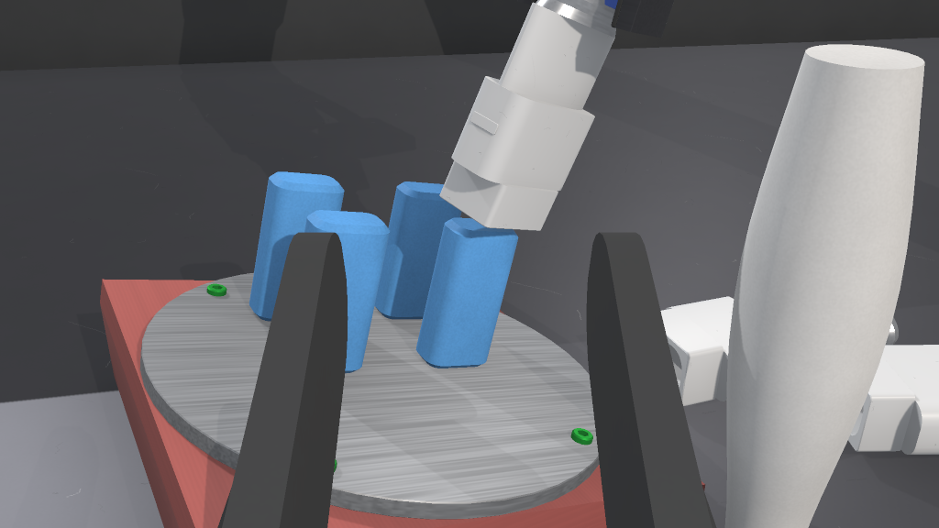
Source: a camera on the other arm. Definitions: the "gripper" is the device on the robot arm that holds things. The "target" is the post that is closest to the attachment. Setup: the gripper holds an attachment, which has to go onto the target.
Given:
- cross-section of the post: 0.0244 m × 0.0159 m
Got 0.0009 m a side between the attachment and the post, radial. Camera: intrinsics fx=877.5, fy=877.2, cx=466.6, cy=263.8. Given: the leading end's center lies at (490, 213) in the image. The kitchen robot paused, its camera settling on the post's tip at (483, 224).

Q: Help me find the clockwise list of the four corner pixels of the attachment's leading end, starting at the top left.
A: (437, 195), (494, 201), (542, 231), (486, 228)
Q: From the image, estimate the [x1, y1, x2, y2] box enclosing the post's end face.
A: [452, 217, 512, 232]
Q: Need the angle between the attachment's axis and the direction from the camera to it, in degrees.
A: 76.1
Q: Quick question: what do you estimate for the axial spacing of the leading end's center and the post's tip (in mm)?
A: 4.9
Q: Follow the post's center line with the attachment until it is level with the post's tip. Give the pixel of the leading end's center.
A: (487, 228)
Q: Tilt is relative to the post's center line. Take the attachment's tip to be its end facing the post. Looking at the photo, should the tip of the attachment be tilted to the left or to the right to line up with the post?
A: To the right.
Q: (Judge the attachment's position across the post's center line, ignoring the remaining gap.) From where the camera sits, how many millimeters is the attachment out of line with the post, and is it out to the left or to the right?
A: 1.6 mm, to the right
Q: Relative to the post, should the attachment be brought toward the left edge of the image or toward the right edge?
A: It should be brought toward the left edge.
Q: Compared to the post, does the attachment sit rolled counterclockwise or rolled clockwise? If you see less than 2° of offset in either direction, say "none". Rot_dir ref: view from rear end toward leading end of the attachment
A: Counterclockwise
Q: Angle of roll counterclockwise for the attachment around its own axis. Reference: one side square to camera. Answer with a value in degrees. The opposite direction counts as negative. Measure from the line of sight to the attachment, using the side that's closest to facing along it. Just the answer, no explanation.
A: -34.4
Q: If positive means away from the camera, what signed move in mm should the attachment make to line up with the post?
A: +2.4 mm
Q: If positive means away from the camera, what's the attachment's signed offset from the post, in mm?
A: -2.4 mm
